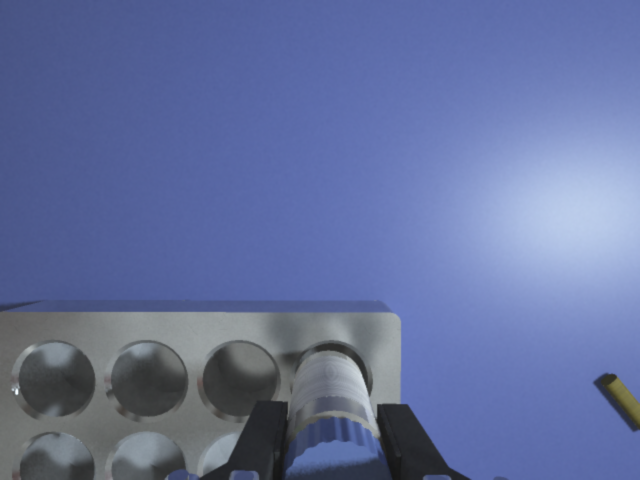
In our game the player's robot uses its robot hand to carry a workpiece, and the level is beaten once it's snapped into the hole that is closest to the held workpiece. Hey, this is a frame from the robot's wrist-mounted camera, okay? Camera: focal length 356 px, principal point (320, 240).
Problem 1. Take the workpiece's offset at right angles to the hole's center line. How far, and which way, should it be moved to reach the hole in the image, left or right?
1 mm right
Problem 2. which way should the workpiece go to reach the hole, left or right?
right
